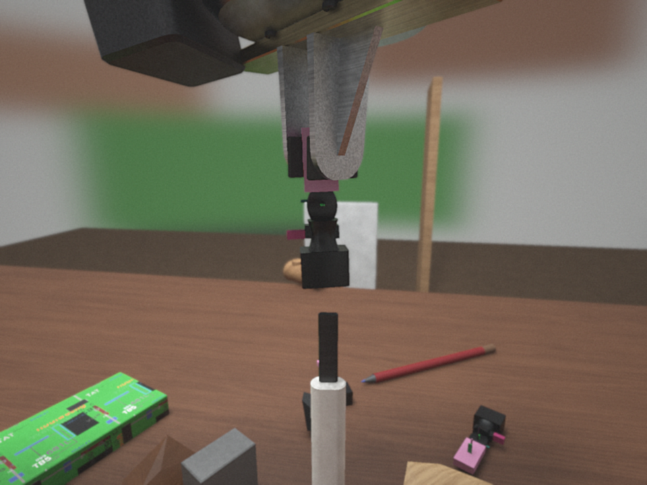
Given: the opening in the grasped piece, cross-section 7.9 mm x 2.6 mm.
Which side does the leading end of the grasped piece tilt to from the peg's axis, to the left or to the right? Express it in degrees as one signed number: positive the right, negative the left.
2
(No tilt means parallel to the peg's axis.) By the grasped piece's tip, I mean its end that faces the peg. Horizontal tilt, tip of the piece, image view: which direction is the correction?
Left
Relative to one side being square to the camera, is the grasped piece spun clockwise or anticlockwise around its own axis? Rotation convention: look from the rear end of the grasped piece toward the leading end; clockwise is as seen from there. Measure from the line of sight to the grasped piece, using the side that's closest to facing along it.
anticlockwise
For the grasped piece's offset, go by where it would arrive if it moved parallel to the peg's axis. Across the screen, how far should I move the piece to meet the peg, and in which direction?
1 mm to the right
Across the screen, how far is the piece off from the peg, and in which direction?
1 mm to the left
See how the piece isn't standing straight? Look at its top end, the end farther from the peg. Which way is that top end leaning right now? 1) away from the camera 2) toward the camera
1
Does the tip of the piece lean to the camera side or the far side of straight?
It leans to the camera side, by 2°.
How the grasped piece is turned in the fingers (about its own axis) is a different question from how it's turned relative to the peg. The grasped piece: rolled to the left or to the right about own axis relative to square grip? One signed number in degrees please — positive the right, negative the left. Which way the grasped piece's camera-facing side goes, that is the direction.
-32
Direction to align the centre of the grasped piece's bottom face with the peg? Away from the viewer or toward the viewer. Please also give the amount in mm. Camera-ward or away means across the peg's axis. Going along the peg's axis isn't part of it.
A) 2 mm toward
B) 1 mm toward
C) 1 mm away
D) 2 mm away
A
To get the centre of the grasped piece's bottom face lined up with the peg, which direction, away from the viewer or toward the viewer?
toward
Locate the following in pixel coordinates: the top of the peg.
(328, 312)
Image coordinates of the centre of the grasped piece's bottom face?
(324, 283)
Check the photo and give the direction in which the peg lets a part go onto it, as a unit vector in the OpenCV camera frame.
[0.00, 0.97, 0.24]
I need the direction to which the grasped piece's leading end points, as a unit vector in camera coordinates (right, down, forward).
[0.04, 0.98, 0.20]
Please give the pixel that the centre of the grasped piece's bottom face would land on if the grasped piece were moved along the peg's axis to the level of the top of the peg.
(325, 310)
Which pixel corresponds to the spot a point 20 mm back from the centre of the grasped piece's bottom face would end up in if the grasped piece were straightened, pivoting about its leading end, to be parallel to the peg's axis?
(324, 231)
